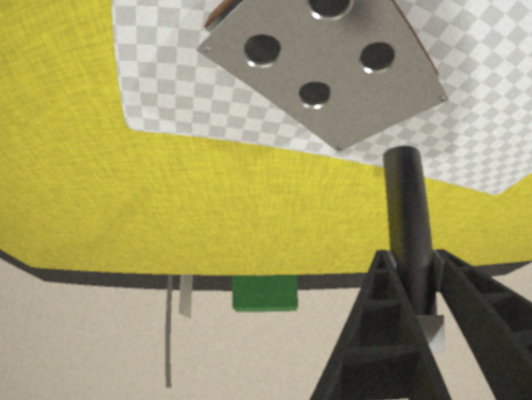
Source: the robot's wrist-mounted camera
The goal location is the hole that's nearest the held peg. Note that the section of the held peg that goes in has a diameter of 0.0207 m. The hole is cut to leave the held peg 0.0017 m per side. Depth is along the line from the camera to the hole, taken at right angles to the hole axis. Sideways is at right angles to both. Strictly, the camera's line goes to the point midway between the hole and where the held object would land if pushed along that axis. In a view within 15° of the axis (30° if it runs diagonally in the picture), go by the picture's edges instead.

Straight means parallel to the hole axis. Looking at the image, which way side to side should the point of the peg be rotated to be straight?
Left

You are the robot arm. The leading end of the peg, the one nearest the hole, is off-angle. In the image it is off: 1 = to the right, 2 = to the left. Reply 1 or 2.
1

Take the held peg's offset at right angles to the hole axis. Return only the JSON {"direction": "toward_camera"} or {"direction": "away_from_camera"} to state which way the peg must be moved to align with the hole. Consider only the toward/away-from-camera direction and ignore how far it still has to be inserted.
{"direction": "toward_camera"}

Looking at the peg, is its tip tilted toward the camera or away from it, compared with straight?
toward

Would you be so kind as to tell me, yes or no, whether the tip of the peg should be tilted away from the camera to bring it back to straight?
Yes

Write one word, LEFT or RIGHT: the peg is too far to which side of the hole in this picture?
LEFT

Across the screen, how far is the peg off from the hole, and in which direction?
3.4 mm to the left

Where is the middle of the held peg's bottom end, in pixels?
(401,156)

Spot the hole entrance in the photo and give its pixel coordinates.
(378,58)

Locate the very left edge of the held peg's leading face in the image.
(382,159)

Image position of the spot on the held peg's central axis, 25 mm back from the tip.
(406,198)

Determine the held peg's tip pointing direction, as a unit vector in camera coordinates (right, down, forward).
[0.00, -0.95, 0.32]

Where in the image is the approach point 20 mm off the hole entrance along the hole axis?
(383,75)

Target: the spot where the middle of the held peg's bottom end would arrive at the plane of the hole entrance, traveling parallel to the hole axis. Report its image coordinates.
(376,68)

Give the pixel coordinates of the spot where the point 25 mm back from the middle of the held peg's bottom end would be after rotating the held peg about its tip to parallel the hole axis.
(411,196)

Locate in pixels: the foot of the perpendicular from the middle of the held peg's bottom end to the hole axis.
(405,145)
